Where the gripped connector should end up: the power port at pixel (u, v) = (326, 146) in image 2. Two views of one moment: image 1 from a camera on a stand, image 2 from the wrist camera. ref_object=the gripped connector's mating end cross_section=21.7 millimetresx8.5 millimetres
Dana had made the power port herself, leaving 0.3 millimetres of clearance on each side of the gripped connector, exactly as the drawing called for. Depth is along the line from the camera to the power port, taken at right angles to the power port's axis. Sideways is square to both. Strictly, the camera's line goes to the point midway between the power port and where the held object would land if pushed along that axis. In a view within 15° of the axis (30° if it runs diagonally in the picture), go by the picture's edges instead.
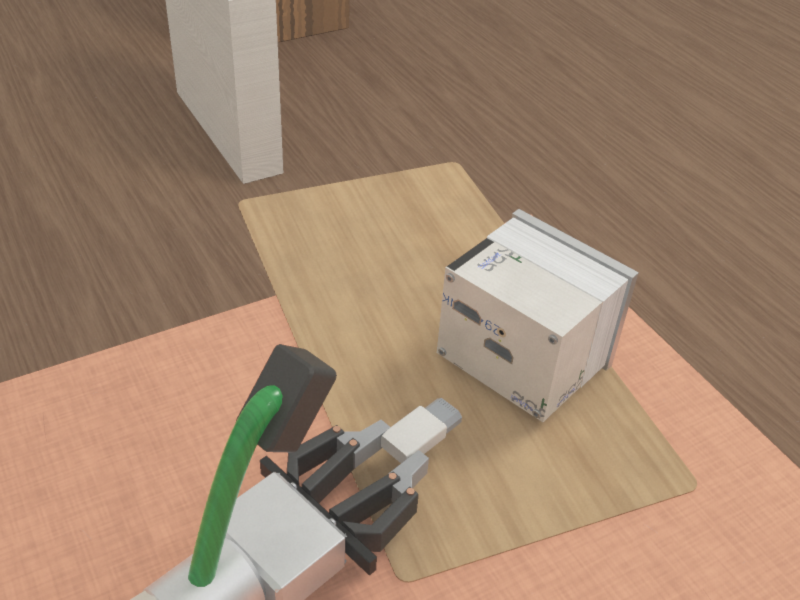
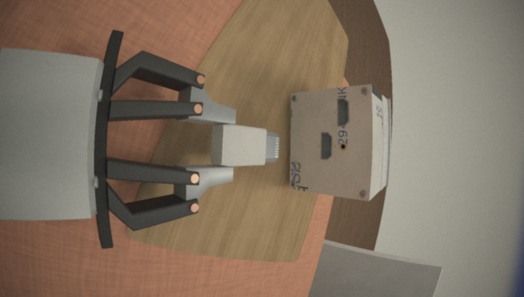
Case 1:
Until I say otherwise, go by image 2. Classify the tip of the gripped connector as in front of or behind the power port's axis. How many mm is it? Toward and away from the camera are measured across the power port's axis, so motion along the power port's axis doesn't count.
18.1 mm behind

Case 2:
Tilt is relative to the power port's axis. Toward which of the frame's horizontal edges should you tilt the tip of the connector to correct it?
Toward the top edge

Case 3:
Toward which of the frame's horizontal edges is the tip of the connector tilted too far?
Toward the bottom edge

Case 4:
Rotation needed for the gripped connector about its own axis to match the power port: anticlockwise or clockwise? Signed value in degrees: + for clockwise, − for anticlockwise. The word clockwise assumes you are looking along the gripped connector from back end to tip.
-0.3
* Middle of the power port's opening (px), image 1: (498, 349)
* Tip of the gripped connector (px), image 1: (449, 408)
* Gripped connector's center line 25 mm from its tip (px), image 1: (423, 428)
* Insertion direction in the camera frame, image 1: [0.67, -0.48, 0.57]
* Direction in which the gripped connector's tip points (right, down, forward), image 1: [0.71, -0.45, 0.55]
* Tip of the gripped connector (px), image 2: (274, 147)
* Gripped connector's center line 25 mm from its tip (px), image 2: (250, 146)
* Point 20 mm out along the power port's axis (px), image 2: (315, 146)
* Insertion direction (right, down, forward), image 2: [0.67, -0.02, 0.74]
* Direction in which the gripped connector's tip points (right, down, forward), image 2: [0.67, 0.04, 0.74]
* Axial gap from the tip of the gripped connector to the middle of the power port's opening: 49.9 mm
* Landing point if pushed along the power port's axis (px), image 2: (308, 146)
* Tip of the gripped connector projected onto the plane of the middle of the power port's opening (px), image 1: (496, 368)
